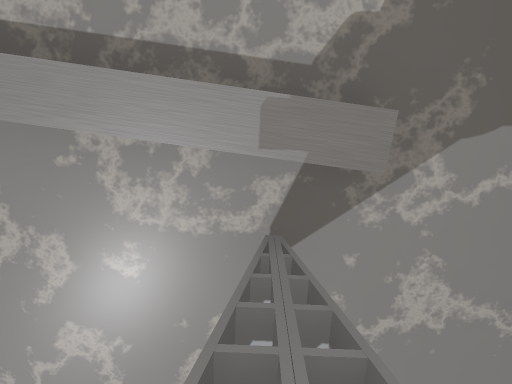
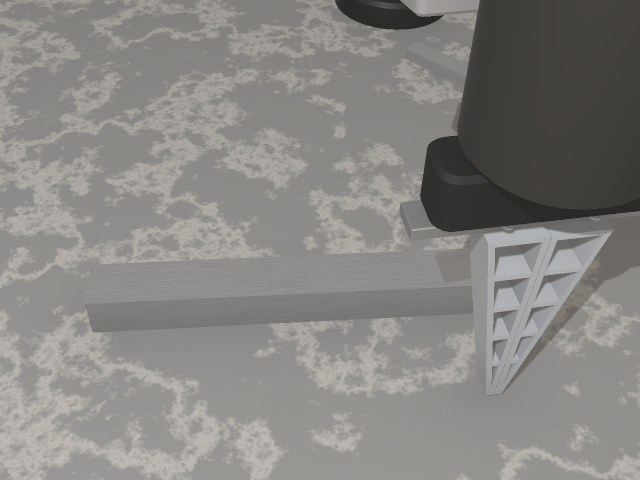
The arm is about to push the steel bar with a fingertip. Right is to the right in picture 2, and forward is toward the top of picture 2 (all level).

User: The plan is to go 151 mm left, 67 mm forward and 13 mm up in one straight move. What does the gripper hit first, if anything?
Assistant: The steel bar
